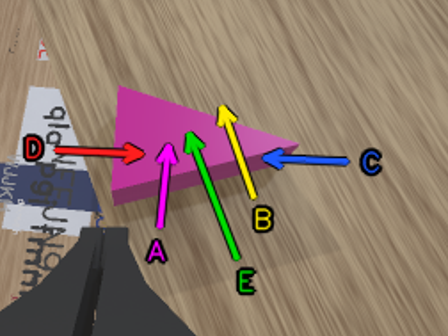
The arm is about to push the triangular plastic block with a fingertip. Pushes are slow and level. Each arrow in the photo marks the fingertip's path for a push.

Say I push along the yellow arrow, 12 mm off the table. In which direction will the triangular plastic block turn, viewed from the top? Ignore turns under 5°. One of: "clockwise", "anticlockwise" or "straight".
anticlockwise
